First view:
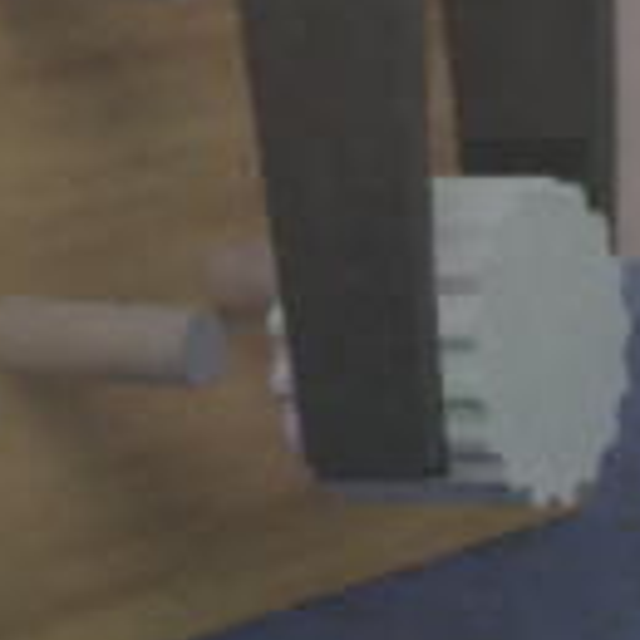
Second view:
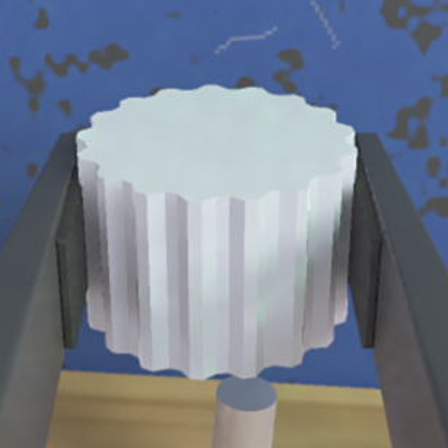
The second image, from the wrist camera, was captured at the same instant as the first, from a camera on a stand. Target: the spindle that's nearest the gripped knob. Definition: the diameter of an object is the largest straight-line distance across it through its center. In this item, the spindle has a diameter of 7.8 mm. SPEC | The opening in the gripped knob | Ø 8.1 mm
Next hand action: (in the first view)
Swing the gripped knob's tail end 2 deg toward the bottom of the picture and 4 deg toward the viewer, pivoting on its leading end. Move the gripped knob 2.1 mm toward the bottom of the picture and 4.6 mm toward the viewer. Then guide it straight on.
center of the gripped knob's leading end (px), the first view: [351, 337]
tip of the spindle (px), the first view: [204, 349]
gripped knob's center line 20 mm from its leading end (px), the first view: [534, 341]
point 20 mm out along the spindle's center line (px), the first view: [374, 361]
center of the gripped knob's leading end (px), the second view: [216, 301]
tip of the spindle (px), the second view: [246, 392]
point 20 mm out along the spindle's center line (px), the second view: [260, 257]
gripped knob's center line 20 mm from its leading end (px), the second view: [216, 152]
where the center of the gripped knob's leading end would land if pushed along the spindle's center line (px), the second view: [208, 396]
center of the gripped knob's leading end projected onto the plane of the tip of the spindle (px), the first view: [232, 329]
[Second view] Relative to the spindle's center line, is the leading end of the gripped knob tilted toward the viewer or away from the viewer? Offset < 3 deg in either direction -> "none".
none
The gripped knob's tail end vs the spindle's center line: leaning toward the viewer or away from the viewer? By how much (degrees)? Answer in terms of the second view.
toward, 2 deg
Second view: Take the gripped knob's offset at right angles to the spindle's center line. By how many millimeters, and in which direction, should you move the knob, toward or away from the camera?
1.5 mm away from the camera
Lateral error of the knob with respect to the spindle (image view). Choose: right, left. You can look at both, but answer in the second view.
Left
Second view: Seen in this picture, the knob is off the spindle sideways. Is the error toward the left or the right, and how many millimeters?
Toward the left, 4.8 mm
